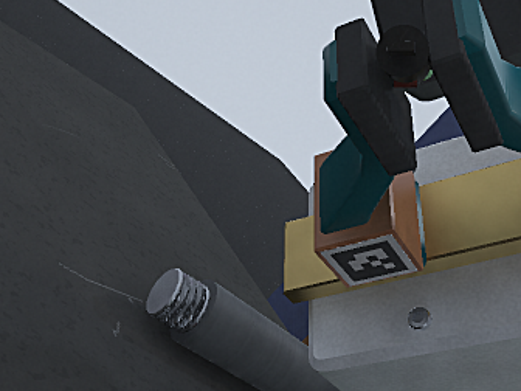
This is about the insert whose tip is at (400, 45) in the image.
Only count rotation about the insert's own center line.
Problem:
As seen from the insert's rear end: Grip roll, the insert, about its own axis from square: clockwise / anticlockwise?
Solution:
anticlockwise
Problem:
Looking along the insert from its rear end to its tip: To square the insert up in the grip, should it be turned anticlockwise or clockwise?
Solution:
clockwise
